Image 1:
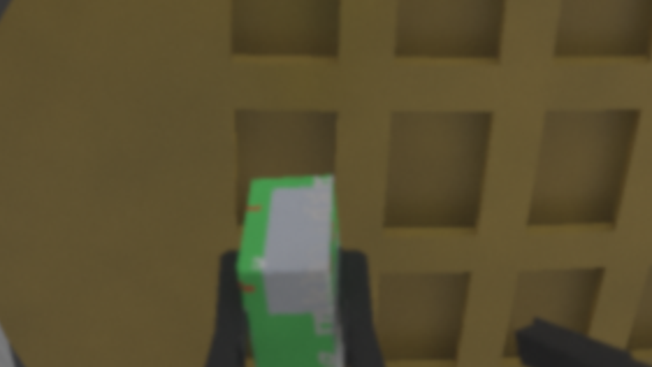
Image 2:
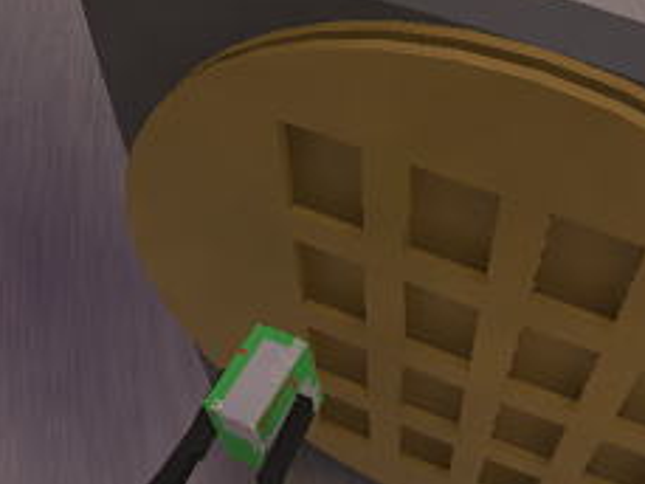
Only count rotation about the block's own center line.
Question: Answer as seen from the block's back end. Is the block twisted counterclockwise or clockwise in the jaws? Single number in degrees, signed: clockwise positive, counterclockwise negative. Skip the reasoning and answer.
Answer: -6

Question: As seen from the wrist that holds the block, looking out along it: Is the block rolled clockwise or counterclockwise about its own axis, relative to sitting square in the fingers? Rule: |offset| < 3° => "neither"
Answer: Counterclockwise

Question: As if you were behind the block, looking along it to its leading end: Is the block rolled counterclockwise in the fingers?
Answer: Yes

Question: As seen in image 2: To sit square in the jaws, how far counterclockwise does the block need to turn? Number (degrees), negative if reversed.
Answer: -6
